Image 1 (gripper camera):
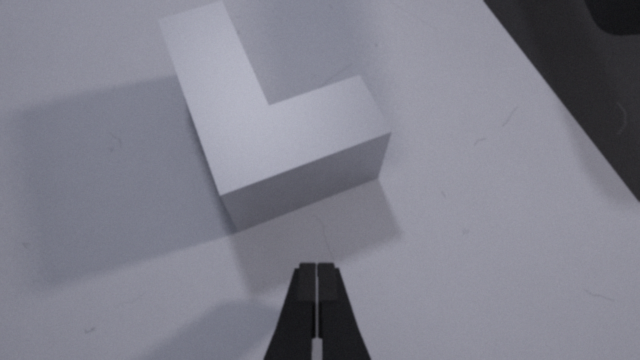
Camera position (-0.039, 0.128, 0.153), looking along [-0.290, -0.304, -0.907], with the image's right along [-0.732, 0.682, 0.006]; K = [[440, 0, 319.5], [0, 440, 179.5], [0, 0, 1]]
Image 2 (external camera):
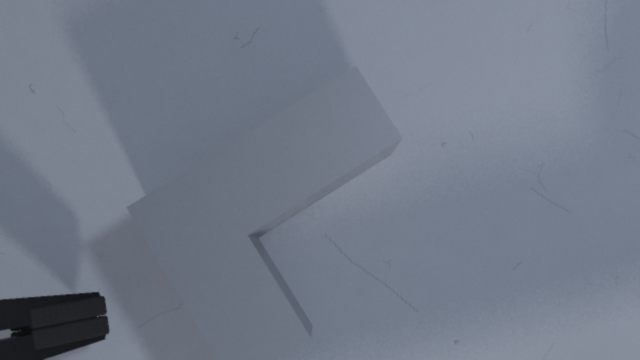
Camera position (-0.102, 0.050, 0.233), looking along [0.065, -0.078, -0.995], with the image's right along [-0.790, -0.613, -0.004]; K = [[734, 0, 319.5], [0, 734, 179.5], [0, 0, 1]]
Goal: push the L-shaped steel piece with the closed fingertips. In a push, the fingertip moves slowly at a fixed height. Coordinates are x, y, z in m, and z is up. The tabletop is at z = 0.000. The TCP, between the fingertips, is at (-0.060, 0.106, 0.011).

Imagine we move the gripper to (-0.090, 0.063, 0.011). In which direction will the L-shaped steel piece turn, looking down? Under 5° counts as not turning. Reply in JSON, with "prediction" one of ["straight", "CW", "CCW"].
{"prediction": "CCW"}

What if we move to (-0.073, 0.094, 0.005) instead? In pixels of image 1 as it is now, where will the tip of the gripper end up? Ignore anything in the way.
(320, 233)

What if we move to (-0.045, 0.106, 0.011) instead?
(280, 312)
